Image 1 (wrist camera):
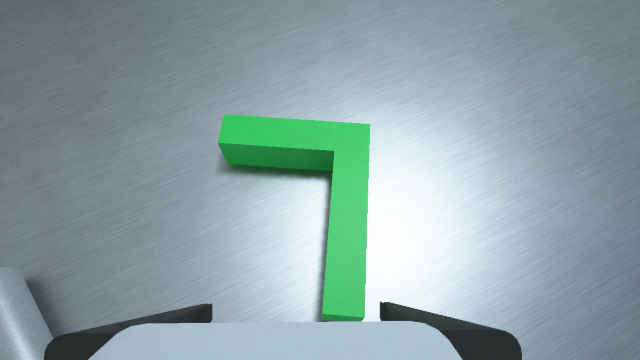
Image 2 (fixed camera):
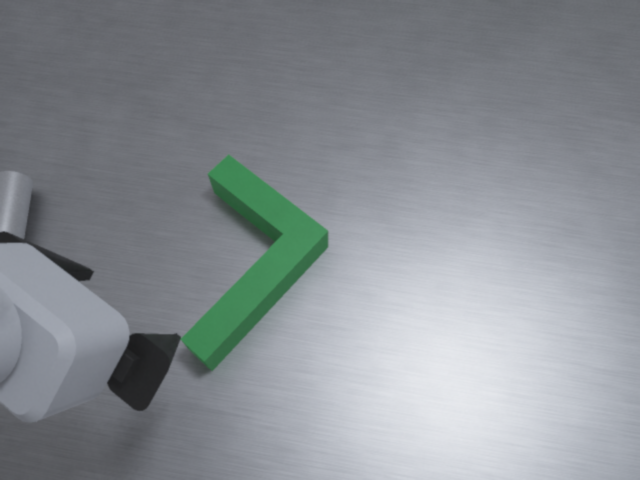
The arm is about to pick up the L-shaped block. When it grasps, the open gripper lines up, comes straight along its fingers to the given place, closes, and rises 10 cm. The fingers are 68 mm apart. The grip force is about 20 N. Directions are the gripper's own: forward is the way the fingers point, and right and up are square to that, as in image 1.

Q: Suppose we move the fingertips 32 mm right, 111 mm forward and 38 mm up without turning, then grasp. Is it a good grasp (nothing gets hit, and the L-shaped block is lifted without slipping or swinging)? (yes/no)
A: yes

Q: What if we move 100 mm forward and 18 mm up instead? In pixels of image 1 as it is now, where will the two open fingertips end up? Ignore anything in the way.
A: (253, 223) and (355, 222)
